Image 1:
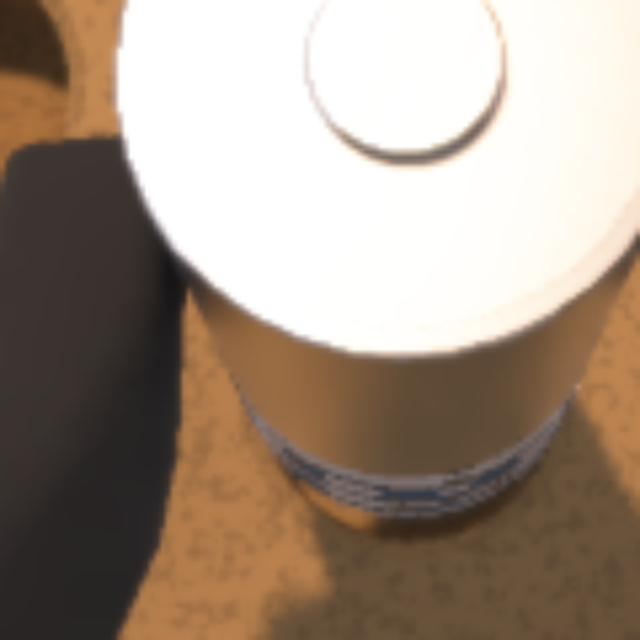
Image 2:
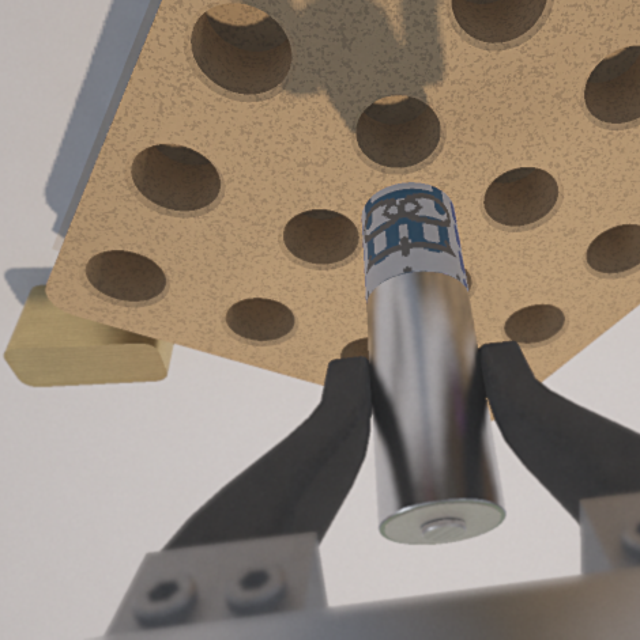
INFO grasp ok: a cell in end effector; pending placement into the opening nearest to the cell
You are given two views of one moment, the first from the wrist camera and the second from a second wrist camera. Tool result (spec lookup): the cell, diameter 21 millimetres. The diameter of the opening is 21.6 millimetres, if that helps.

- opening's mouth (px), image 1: (410, 386)
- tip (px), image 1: (408, 339)
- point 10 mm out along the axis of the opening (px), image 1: (411, 381)
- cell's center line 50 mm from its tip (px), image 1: (406, 175)
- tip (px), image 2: (408, 215)
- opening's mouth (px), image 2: (398, 136)
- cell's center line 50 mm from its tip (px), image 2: (430, 414)
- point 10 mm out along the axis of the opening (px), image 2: (401, 160)
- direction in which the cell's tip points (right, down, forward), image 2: [-0.12, -0.79, 0.60]
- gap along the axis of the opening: 28 mm
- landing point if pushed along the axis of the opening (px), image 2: (400, 142)
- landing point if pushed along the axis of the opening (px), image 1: (404, 360)

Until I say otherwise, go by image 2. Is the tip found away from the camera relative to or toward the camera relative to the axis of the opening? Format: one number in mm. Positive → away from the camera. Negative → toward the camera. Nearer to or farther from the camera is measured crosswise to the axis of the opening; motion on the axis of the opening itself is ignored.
2

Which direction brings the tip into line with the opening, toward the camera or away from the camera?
toward

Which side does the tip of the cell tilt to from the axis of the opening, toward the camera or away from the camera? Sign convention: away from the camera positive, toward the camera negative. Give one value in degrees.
-5.1

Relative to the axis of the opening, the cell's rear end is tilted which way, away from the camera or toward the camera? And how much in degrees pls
away, 5.1°
